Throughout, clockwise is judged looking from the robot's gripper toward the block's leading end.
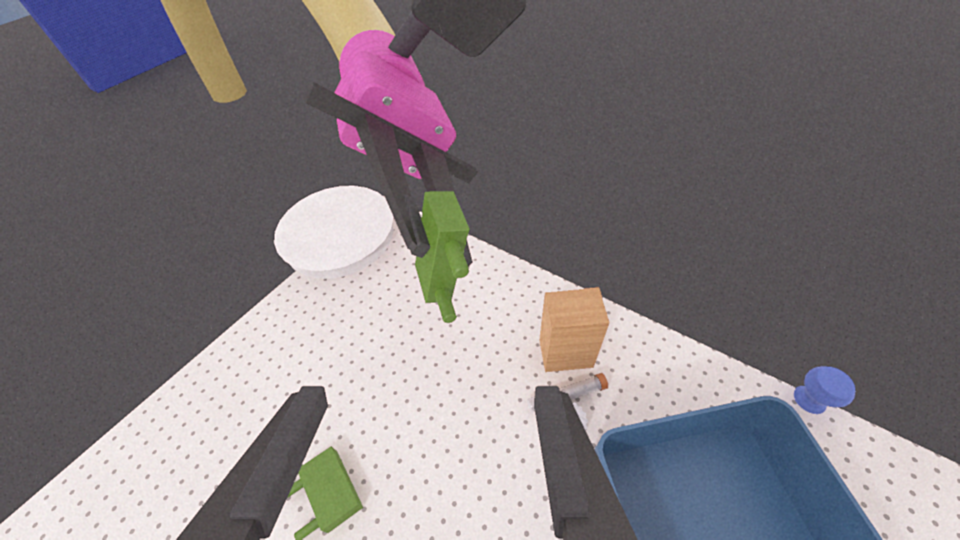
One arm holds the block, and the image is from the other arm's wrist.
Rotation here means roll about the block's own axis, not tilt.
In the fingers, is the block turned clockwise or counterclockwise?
clockwise
